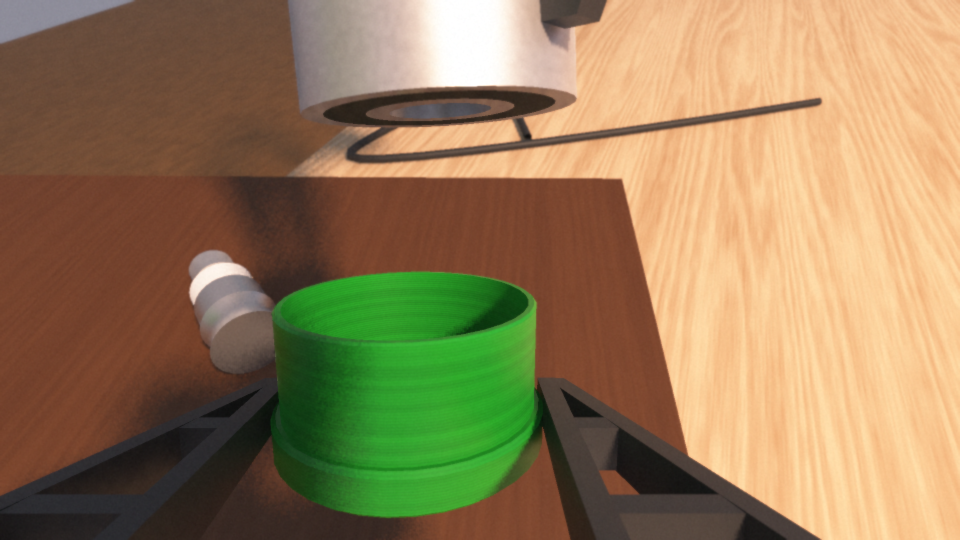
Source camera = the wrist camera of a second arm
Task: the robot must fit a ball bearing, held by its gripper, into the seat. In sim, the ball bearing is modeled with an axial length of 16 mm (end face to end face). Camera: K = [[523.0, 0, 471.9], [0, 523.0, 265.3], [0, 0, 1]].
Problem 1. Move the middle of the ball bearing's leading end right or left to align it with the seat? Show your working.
Leading end at (440, 111), seat at (407, 298)
Gap along the axis ≈ 29.2 mm
Pushed straight in, it lands at (443, 304)
Its miss has a component of 35.0 px right
Scale that way ≈ 6.27 px/mm
Offset = 35.0 / 6.27 = 5.6 mm
So: Left
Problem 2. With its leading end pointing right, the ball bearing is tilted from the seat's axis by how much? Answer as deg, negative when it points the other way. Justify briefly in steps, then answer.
Leading end at (440, 111)
10 mm back along its center line: (435, 38)
If it were straight, that would be at (439, 37)
The difference has a component of 3.9 px left
At about 7.06 px/mm, that's 3.9 / 7.06 = 0.6 mm
Its rear end leans asin(0.6 / 10) = 3° that way, so its leading end points right
So: +3
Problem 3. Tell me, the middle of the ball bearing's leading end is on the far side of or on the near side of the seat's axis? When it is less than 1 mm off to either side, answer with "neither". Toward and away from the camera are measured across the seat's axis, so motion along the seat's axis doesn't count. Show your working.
Leading end at (440, 111), seat at (407, 298)
Gap along the axis ≈ 29.2 mm
Pushed straight in, it lands at (443, 304)
Its miss has a component of 6.6 px to the near side
Scale that way ≈ 1.7 px/mm
Offset = 6.6 / 1.7 = 3.9 mm
So: Near side
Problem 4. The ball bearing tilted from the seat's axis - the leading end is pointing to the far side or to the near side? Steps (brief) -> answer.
If it were straight, the ball bearing would be seen about 95° from end-on
It's seen about 98° from end-on
Its rear end leans 98 - 95 = 3° to the far side, so its leading end points to the near side
So: Near side
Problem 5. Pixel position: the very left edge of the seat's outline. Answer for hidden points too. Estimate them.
(284, 302)
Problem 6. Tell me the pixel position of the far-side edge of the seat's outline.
(410, 272)
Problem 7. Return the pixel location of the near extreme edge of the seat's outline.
(403, 340)
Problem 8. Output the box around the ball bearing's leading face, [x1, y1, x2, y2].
[300, 85, 576, 127]
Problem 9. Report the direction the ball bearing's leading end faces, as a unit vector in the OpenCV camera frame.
[0.06, 0.99, 0.16]
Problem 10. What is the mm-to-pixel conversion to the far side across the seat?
1.6
